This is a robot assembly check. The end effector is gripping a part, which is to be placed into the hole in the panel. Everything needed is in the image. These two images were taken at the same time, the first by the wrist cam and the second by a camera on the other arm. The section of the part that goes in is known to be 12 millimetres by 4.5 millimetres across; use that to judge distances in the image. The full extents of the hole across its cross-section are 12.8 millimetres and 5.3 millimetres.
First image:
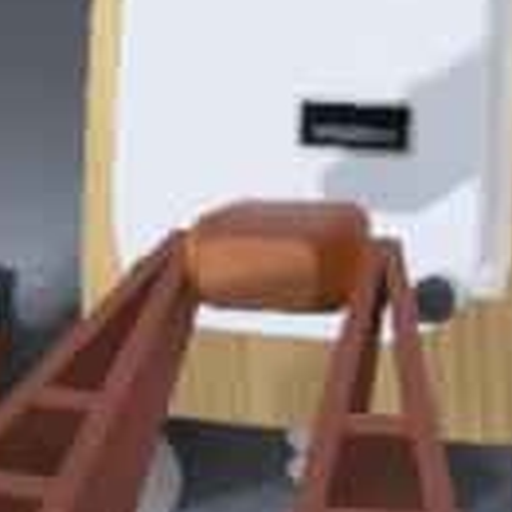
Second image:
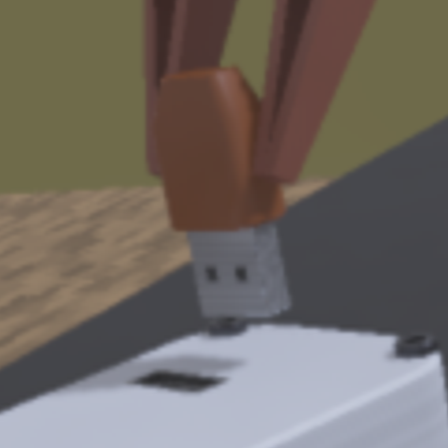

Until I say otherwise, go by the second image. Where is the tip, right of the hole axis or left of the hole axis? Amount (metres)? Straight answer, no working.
right, 0.0103 m
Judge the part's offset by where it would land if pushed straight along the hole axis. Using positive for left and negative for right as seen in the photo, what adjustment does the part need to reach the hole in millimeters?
+10.3 mm
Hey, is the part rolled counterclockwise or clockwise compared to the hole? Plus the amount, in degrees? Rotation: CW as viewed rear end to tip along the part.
counterclockwise, 2 degrees
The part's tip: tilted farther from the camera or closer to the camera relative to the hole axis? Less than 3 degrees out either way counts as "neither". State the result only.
neither
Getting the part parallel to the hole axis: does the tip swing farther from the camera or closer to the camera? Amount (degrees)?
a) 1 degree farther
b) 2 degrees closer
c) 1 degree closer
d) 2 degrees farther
d
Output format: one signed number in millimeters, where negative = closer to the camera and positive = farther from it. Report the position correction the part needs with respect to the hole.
-5.6
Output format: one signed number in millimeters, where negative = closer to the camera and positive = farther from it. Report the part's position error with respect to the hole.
5.6
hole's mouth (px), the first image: (354, 126)
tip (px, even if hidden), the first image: (315, 229)
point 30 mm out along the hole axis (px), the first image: (298, 138)
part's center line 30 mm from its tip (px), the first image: (262, 270)
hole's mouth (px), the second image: (177, 381)
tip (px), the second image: (246, 311)
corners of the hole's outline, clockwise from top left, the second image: (129, 383), (157, 371), (226, 380), (197, 392)
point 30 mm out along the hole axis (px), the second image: (138, 155)
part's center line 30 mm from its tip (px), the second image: (202, 87)
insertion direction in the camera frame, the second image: [0.17, 0.97, 0.17]
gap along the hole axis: 0.0062 m
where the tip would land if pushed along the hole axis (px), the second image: (253, 357)
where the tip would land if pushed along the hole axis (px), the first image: (326, 223)
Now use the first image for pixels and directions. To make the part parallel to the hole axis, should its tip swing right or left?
right
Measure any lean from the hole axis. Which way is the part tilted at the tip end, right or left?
Left
